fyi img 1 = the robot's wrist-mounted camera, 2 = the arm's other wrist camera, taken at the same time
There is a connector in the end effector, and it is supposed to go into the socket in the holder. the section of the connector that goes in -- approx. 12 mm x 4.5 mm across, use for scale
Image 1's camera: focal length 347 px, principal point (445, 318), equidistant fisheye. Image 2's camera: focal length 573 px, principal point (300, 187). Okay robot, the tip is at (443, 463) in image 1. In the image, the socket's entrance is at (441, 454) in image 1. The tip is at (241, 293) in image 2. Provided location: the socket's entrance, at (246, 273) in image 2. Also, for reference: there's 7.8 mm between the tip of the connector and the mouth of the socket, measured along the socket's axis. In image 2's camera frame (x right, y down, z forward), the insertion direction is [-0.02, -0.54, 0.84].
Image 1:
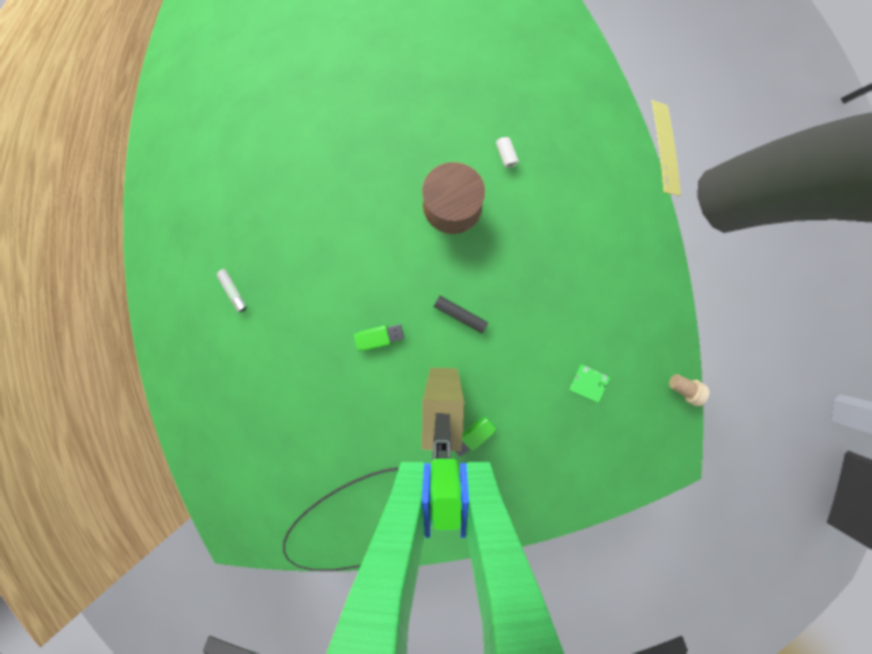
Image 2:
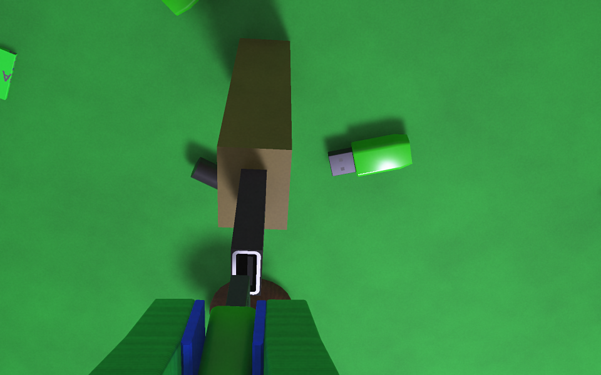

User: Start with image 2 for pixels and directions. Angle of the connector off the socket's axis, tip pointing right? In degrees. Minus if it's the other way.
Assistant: 2
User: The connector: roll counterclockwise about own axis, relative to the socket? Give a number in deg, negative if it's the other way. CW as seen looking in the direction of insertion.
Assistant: 2
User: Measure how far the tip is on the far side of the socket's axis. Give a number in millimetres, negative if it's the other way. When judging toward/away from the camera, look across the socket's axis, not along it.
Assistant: -0.3
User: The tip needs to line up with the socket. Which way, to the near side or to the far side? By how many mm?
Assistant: 0.3 mm to the far side
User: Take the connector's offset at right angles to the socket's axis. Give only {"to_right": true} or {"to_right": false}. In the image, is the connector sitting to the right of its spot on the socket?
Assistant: {"to_right": false}
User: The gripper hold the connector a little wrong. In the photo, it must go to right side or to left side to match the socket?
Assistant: Right side
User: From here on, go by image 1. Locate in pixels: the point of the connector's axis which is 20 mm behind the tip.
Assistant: (444, 485)
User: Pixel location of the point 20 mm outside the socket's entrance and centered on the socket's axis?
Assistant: (441, 475)
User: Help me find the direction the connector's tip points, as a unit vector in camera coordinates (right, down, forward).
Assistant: [-0.04, -0.04, 1.00]
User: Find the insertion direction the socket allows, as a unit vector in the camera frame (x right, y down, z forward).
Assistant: [0.00, -0.04, 1.00]
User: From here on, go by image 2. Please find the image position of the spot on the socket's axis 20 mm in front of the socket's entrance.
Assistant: (241, 332)
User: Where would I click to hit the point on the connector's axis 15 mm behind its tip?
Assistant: (233, 340)
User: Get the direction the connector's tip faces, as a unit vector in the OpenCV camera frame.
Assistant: [0.02, -0.54, 0.84]
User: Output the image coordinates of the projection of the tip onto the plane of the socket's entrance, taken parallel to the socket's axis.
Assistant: (243, 271)
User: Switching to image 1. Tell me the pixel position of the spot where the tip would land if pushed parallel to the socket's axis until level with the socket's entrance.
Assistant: (443, 455)
